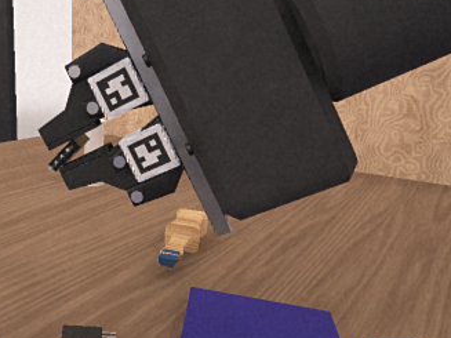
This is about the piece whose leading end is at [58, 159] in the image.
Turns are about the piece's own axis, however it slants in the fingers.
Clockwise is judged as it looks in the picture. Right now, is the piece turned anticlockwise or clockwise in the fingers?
anticlockwise
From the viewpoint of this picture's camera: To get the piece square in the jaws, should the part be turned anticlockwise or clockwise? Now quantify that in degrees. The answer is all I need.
clockwise, 19°
